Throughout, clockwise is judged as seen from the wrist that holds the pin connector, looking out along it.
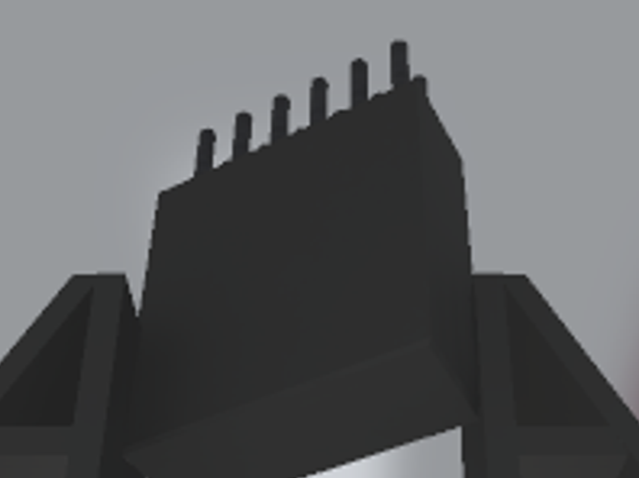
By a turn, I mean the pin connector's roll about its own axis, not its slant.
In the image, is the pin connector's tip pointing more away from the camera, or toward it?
away
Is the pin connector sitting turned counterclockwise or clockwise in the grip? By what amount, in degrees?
counterclockwise, 28 degrees
